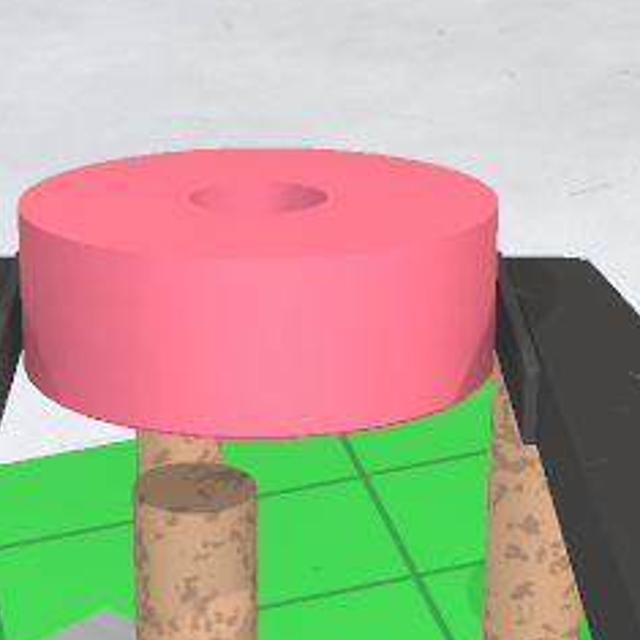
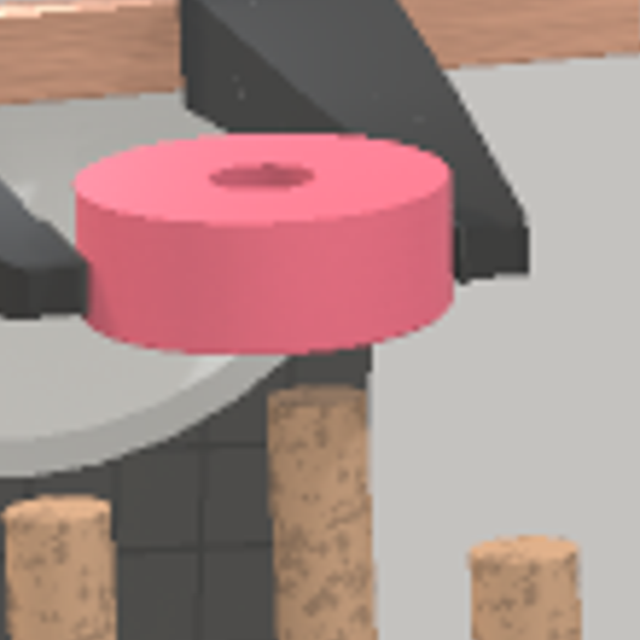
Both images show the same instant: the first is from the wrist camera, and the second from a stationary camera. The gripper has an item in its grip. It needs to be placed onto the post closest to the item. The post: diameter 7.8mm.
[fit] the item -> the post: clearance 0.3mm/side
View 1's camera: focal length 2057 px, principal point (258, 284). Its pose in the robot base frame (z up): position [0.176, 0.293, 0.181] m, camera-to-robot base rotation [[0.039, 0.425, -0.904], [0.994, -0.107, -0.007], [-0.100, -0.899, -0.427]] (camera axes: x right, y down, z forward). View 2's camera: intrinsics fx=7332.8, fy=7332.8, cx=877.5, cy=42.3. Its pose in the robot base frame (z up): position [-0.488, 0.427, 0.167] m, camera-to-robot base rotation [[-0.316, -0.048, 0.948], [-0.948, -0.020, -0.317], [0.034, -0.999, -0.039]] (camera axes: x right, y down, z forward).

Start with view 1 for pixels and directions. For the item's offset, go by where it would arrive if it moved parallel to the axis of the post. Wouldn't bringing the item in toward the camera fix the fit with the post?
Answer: Yes

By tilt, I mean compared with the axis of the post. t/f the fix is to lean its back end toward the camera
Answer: true

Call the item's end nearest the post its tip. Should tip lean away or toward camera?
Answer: away

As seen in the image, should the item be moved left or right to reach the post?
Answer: Left

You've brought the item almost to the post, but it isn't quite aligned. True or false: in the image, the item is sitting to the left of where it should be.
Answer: False
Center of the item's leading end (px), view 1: (259, 360)
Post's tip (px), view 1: (194, 487)
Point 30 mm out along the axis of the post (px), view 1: (189, 11)
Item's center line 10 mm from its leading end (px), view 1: (258, 203)
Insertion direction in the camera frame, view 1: [0.00, 0.95, 0.32]
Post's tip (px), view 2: (316, 396)
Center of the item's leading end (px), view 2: (266, 308)
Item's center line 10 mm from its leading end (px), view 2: (262, 182)
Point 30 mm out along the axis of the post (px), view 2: (299, 17)
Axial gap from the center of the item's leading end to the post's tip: 8 mm
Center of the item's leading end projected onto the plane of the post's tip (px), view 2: (270, 406)
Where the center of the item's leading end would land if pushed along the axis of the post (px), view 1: (259, 475)

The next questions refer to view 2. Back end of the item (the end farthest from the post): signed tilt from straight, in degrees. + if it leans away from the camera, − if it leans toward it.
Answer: -3°

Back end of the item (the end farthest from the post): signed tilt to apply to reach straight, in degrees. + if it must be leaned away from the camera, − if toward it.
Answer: 3°

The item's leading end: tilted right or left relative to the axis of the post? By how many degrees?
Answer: Left, 1 degree

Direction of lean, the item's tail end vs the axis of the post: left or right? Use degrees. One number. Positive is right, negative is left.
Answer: 1
